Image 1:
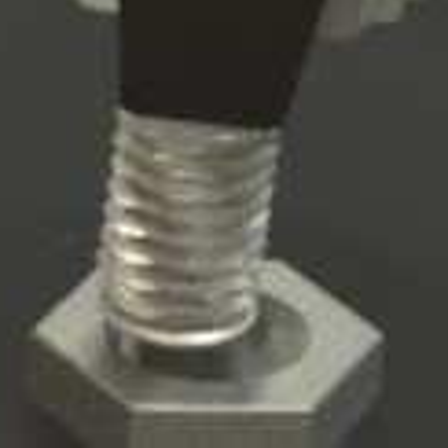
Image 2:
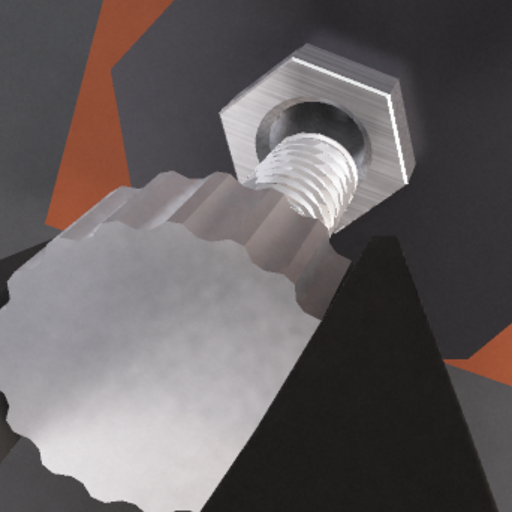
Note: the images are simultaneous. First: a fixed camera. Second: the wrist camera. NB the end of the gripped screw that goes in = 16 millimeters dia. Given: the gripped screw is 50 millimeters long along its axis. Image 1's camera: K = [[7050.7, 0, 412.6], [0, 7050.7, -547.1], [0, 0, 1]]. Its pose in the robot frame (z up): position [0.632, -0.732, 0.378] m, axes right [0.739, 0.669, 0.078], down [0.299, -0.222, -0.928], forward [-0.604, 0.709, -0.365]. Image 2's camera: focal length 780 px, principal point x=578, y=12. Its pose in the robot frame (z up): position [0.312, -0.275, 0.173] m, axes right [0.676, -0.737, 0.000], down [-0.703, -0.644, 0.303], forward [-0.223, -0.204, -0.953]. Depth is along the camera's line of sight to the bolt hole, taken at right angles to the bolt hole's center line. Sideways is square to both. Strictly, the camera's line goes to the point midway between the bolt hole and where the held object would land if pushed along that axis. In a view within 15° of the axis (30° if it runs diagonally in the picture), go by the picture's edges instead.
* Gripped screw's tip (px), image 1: x=174, y=309
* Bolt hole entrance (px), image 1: x=207, y=330
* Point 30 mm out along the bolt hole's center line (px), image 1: x=229, y=50
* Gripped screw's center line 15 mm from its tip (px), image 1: x=193, y=170
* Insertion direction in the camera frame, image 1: [-0.08, 0.93, 0.36]
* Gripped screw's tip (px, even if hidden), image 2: x=313, y=173
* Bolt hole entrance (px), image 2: x=313, y=149
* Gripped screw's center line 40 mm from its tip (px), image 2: x=205, y=321
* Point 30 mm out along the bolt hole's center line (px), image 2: x=242, y=253
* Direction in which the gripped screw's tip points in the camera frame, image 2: [0.00, -0.25, 0.97]
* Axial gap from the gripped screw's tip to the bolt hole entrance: 0.22 cm
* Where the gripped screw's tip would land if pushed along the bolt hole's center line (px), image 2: x=317, y=167
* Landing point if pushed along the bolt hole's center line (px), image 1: x=172, y=329
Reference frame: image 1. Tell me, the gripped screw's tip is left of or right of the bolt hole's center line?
Left
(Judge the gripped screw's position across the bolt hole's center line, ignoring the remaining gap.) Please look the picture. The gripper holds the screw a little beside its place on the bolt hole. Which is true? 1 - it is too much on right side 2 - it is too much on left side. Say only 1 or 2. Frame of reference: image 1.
2
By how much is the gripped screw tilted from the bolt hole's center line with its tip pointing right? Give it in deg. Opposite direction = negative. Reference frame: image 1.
-3
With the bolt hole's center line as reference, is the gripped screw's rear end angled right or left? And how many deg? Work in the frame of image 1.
Right, 3°
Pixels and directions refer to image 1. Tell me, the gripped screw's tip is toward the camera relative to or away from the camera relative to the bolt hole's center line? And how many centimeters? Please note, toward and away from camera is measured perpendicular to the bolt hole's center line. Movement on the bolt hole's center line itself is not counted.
Toward, 0.03 cm
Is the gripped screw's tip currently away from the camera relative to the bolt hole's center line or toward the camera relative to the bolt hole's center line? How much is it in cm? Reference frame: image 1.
Toward, 0.03 cm
